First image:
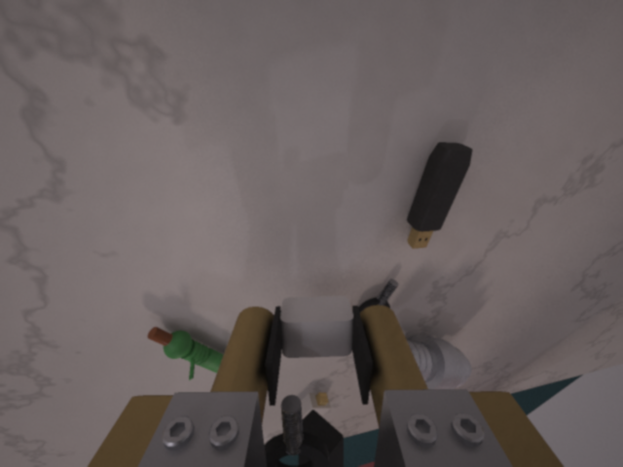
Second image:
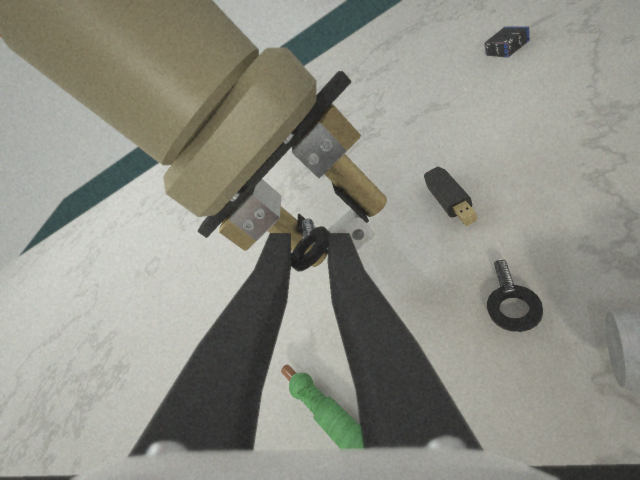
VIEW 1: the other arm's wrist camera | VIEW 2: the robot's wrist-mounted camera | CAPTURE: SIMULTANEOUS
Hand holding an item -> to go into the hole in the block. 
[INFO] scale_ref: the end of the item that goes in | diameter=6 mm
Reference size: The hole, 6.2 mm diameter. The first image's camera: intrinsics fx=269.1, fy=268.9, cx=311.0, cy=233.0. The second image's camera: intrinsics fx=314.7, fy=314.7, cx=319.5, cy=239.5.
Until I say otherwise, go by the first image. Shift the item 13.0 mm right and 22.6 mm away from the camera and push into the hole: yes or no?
Yes. It's already straight, so go ahead.
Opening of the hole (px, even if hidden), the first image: (331, 345)
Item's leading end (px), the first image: (291, 403)
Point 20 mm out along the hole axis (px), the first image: (330, 387)
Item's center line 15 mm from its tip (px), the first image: (293, 438)
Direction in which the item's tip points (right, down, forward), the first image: [-0.02, -0.94, -0.35]
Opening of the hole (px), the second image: (358, 234)
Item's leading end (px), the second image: (308, 223)
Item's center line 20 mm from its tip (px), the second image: (309, 242)
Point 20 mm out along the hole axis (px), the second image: (364, 253)
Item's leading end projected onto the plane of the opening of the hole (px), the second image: (308, 223)
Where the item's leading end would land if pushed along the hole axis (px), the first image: (291, 402)

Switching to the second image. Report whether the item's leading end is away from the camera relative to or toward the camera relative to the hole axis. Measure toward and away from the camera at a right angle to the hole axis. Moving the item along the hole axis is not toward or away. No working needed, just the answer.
Toward

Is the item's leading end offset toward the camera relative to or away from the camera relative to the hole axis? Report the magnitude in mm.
10.5 mm toward
